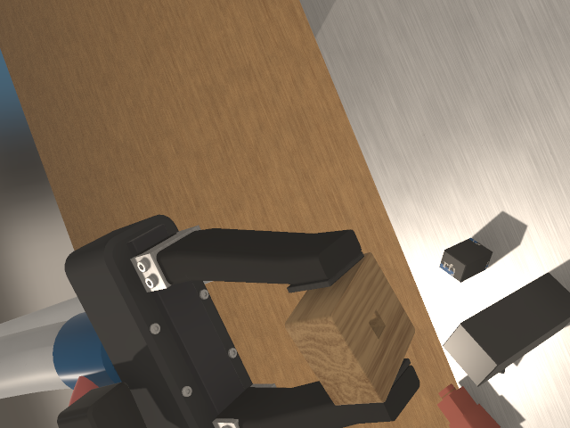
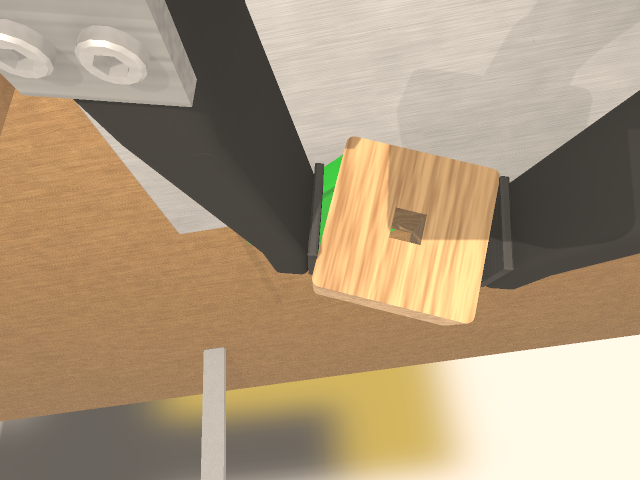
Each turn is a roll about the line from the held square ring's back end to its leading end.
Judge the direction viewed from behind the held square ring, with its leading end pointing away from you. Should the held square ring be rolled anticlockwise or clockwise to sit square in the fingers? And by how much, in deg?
9.9 degrees anticlockwise
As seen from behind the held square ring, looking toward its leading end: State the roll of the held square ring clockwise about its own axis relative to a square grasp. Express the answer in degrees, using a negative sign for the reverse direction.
9.9
